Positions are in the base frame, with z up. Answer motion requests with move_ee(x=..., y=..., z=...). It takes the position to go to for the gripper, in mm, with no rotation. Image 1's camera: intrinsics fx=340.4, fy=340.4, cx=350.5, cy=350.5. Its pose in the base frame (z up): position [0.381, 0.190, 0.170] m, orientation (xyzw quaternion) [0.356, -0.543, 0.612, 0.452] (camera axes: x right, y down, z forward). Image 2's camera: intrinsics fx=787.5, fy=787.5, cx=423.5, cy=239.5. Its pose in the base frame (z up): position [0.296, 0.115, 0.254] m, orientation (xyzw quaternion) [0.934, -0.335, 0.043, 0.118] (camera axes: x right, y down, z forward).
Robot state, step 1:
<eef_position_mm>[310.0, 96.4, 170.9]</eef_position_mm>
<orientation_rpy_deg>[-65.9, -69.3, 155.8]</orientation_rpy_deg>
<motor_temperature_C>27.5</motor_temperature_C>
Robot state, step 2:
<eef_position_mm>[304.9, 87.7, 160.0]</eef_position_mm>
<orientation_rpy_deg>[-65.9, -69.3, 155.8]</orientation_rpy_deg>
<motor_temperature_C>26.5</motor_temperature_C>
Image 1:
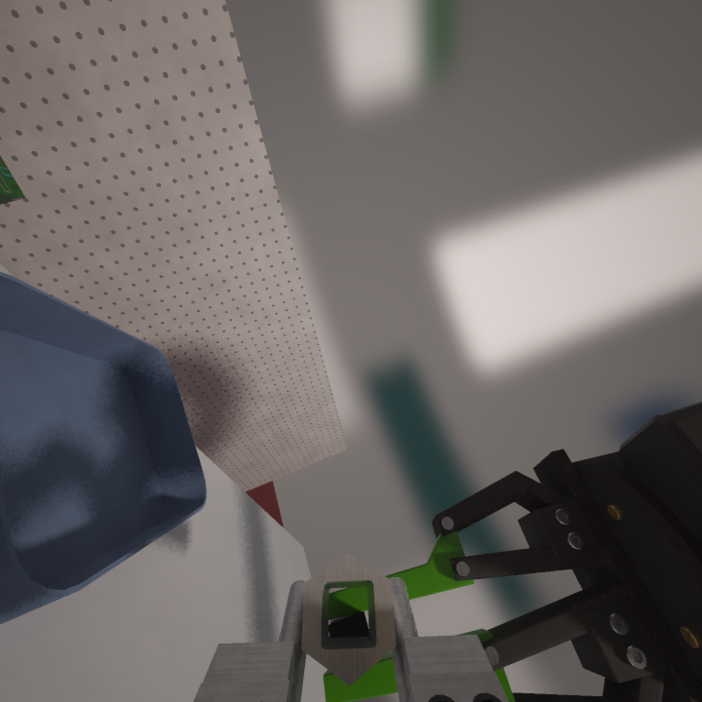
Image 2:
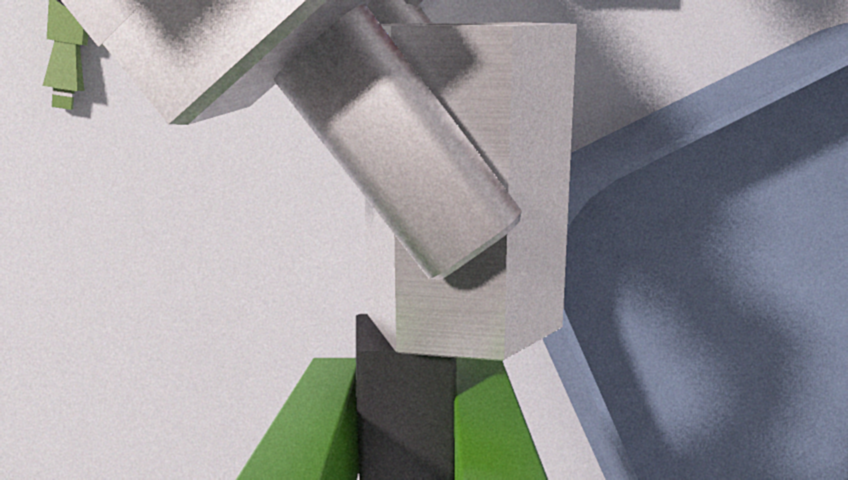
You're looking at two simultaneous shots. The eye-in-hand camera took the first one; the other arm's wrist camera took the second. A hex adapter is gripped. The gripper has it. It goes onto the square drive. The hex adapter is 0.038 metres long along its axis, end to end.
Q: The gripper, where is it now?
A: [304.9, 87.7, 160.0]
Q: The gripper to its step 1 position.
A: move_ee(x=310.0, y=96.4, z=170.9)
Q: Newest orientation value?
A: [-65.9, -69.3, 155.8]
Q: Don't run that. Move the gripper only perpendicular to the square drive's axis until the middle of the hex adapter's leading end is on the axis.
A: move_ee(x=299.0, y=92.4, z=158.1)
